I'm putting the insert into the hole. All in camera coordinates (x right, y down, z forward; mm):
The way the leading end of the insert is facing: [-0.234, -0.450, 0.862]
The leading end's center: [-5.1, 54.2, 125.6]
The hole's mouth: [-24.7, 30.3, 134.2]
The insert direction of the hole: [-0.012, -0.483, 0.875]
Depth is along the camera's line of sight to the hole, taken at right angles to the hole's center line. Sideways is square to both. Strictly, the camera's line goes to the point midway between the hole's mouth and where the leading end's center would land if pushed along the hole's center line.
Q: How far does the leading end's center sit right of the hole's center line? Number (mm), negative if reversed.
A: 21
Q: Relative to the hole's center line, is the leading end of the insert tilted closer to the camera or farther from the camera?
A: Farther
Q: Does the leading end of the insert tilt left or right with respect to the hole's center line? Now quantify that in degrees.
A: Left, 13°
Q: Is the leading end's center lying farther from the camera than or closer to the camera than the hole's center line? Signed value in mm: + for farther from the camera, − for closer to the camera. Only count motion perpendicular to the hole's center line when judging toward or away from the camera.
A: 14
